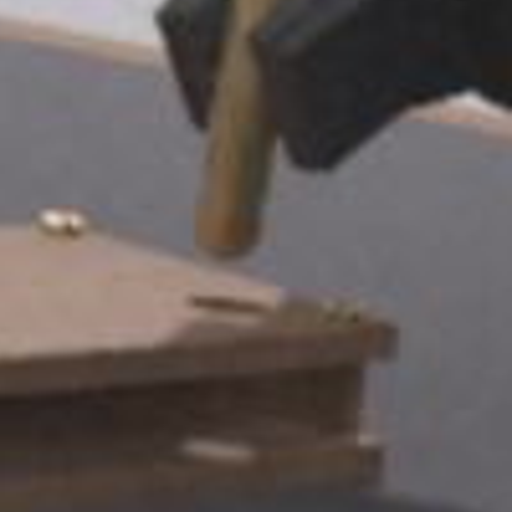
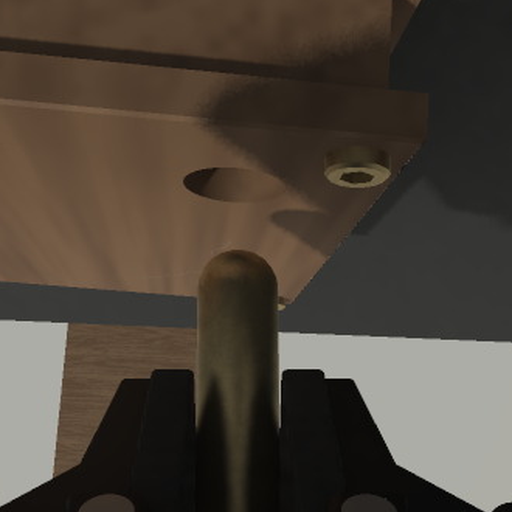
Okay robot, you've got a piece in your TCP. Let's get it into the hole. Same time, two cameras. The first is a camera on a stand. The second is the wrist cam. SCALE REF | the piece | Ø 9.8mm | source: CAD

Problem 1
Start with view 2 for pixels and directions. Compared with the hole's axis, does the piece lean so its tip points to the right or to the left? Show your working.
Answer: Tip at x=237, y=251
20 mm back along its center line: x=237, y=417
If it were straight, that would be at x=226, y=417
The difference has a component of 11.4 px to the right
At about 8.51 px/mm, that's 11.4 / 8.51 = 1.3 mm
Its tail end leans asin(1.3 / 20) = 4° that way, so its tip points to the left
Answer: Left
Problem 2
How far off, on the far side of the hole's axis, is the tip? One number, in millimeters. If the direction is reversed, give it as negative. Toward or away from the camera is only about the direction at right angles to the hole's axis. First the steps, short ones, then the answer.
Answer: View 2: tip at x=237, y=251, hole at x=234, y=186
View 1: tip at x=222, y=260, hole at x=228, y=305
Let g be the gap along the axis, d the offset away from view 2's camera, and s the offset to the right in view 2
s ≈ 0.9 mm
In view 2 it looks 7.7 mm out along the axis: 0.94 g + 0.33 d = 7.7
In view 1 it looks -1.5 mm across the axis (right is positive): -0.67 d + 0.74 s = -1.5
Solving: g = 7.1 mm, d = 3.2 mm
Answer: +3.2
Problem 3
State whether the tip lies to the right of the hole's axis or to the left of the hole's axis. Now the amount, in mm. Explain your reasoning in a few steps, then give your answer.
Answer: Tip at x=237, y=251, hole at x=234, y=186
Gap along the axis ≈ 7.0 mm
Pushed straight in, it lands at x=241, y=195
Its miss has a component of 7.8 px to the right
Scale that way ≈ 8.32 px/mm
Offset = 7.8 / 8.32 = 0.9 mm
Answer: Right, 0.9 mm
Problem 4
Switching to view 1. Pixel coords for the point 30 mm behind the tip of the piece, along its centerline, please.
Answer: x=256, y=55
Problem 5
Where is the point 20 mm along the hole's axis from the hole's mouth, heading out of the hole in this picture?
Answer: x=243, y=168
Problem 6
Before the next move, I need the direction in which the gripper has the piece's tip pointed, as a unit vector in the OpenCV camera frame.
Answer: [-0.15, 0.97, 0.19]
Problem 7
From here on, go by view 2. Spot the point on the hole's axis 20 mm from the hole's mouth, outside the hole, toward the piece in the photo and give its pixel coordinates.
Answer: x=222, y=354
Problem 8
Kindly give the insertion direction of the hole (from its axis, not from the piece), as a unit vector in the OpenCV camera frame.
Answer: [0.07, -0.99, 0.13]
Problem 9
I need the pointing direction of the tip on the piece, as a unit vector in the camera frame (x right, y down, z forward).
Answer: [0.00, -0.99, 0.13]
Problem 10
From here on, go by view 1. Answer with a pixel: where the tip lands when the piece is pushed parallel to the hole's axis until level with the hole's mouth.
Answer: x=217, y=308
